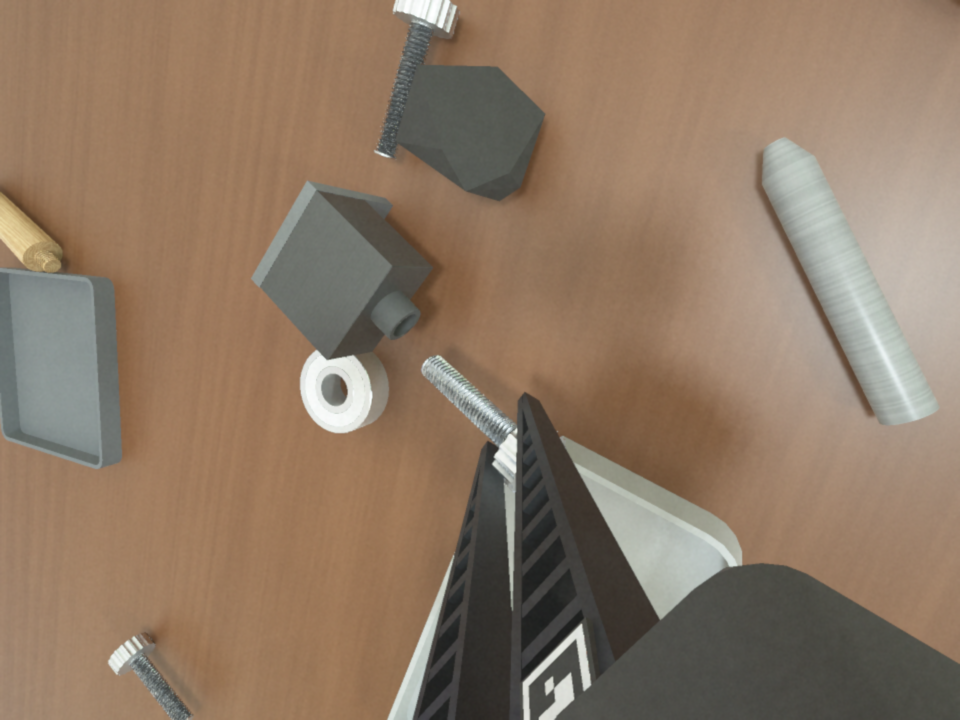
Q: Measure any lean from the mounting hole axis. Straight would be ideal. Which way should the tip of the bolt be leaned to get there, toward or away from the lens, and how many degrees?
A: Toward the lens, 22°
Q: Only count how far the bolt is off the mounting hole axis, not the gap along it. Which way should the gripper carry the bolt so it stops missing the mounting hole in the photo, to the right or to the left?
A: It should carry it to the right.
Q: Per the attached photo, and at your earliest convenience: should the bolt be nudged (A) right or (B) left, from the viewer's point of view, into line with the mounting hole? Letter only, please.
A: A
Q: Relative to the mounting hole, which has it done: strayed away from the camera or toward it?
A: away
